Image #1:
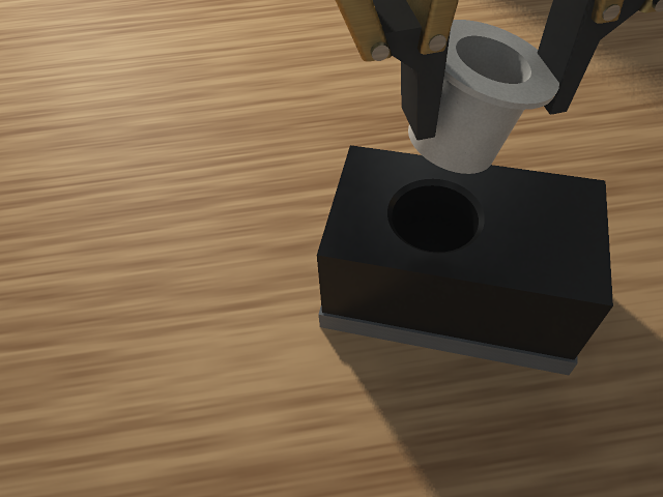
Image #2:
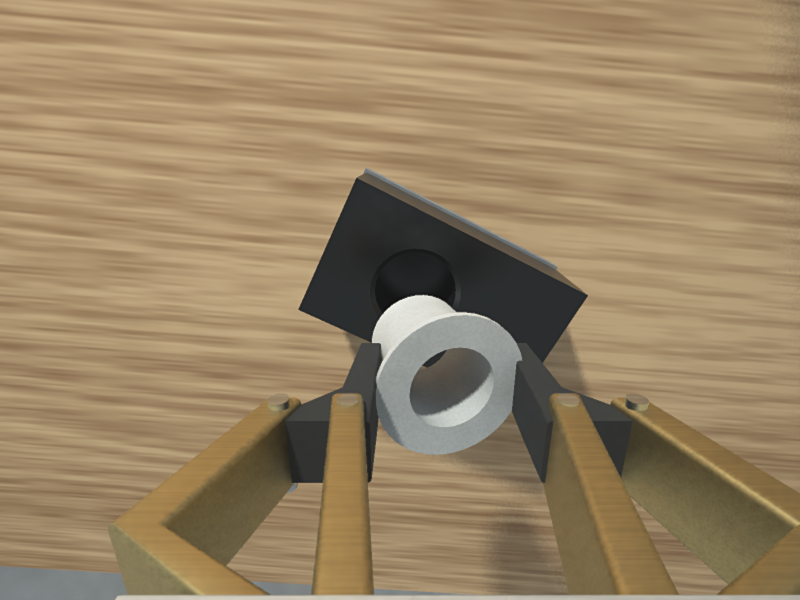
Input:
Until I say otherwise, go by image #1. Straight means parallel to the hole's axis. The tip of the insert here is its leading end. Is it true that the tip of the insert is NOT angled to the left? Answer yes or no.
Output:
no

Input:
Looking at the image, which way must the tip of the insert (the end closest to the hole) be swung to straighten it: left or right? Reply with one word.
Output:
right

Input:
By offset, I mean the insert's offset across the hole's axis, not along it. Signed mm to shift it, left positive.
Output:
1.0 mm

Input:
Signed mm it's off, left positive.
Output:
-1.0 mm

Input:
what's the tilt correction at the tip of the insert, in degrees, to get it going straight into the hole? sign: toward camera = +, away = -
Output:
-7°

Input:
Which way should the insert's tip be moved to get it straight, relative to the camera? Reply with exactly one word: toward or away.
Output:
away

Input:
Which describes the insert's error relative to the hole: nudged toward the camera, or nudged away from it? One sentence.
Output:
It's nudged toward the camera.
